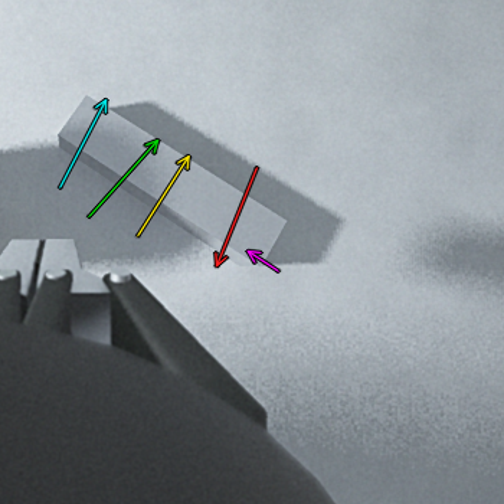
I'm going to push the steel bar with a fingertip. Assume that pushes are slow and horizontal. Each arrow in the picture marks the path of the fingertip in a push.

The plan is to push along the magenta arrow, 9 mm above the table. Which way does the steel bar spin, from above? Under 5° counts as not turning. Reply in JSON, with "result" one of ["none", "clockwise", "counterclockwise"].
{"result": "none"}
